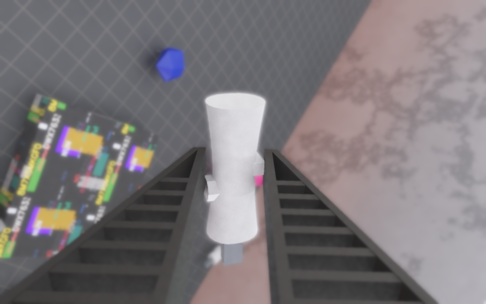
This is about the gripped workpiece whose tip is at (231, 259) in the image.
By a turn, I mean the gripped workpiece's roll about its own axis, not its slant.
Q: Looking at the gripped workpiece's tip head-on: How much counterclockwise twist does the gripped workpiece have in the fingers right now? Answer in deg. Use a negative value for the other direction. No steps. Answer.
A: -18.6
